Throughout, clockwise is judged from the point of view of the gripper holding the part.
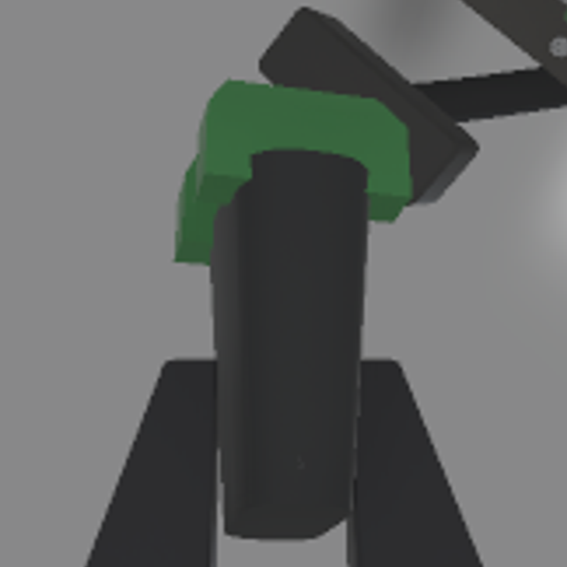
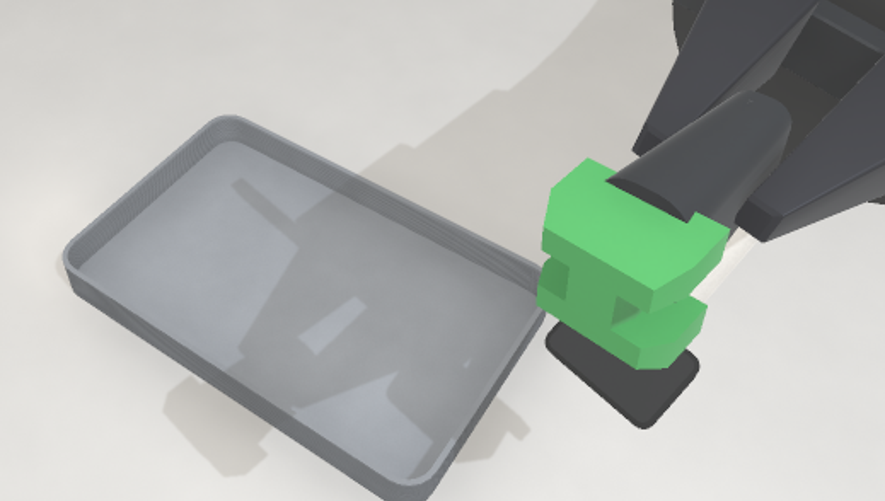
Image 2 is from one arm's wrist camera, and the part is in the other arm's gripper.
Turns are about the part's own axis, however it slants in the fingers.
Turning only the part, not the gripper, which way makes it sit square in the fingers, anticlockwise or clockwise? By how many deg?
13° anticlockwise
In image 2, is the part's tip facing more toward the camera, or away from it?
toward
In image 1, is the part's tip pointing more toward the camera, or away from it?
away
